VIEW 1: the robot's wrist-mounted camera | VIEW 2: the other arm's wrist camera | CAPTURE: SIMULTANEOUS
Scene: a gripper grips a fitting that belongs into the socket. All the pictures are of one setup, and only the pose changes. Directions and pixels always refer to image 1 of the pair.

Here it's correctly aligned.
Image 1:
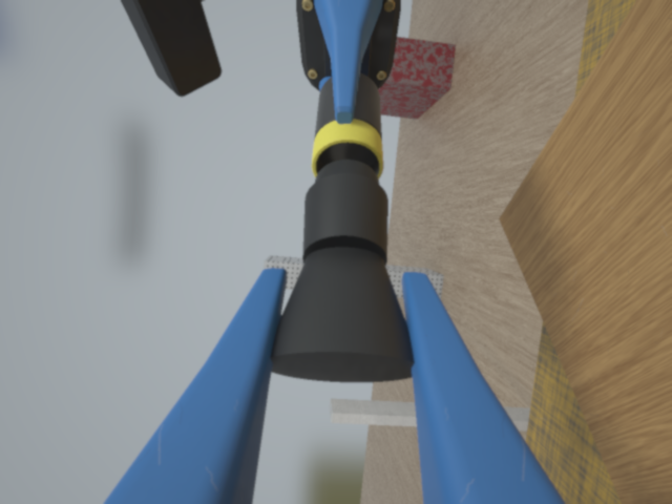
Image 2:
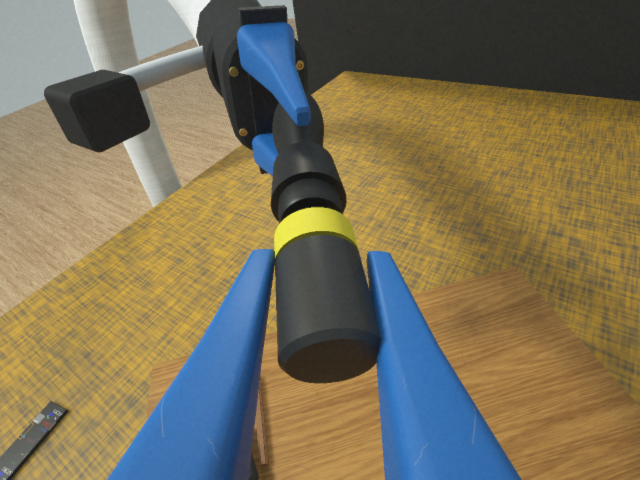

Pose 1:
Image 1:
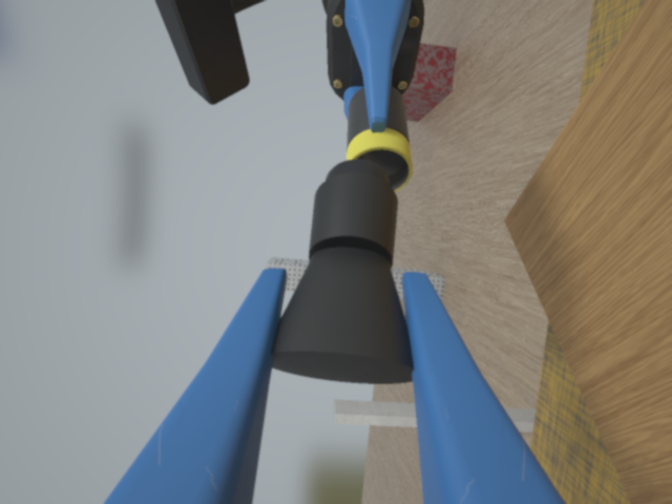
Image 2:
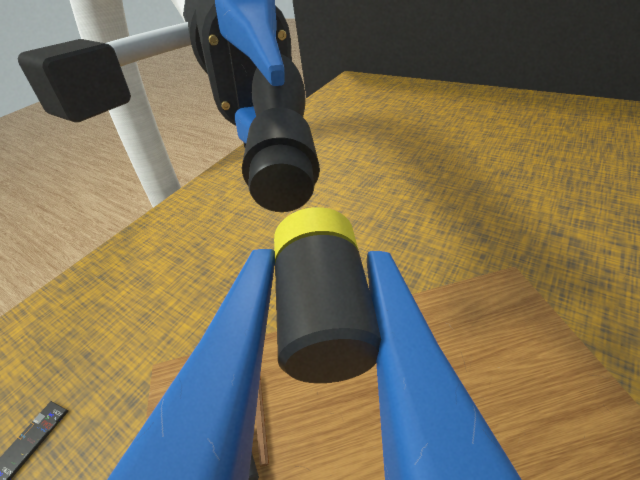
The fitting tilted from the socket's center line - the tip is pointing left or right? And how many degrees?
4° right

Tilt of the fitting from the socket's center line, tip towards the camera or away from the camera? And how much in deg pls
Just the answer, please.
1° towards

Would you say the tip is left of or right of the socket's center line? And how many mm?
8.2 mm left
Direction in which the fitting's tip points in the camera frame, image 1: [0.10, -0.83, 0.55]

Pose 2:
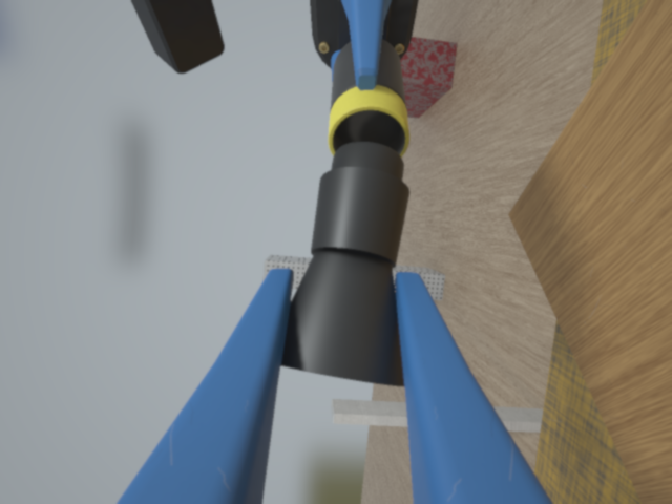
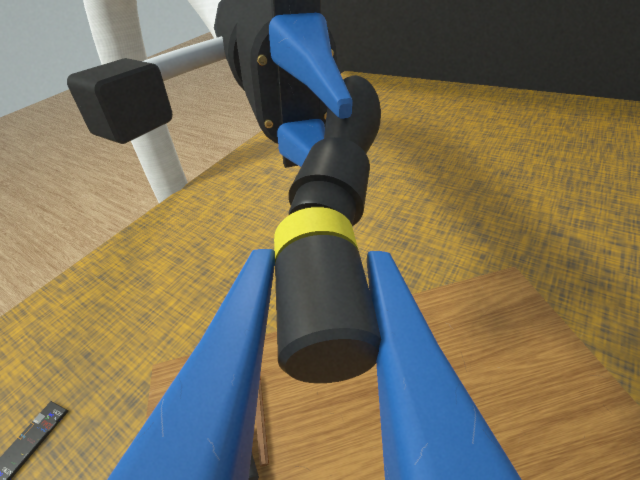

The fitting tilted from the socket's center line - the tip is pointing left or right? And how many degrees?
9° right

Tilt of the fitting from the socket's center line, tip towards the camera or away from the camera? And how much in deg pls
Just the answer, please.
20° towards
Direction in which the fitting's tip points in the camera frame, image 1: [0.17, -0.96, 0.24]
